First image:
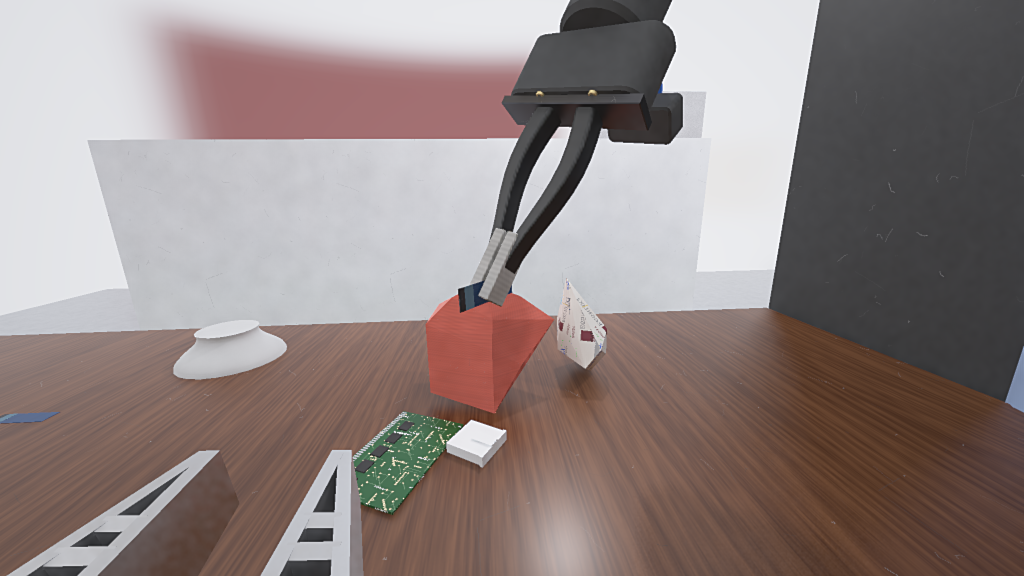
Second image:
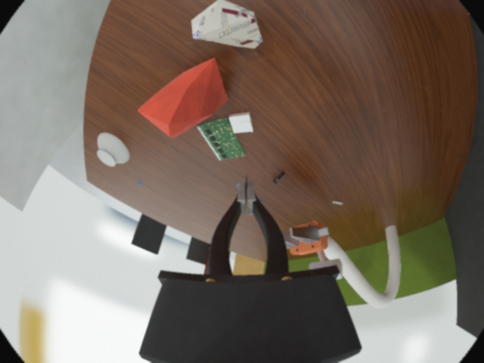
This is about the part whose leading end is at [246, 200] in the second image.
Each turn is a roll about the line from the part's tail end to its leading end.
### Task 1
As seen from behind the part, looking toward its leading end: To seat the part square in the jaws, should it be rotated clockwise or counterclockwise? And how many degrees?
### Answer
Counterclockwise, 8.7 deg
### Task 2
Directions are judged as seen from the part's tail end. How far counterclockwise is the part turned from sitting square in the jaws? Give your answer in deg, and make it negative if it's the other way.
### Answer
-8.7
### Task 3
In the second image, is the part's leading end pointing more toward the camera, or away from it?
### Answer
Away
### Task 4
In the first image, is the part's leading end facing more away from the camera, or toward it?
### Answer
Toward
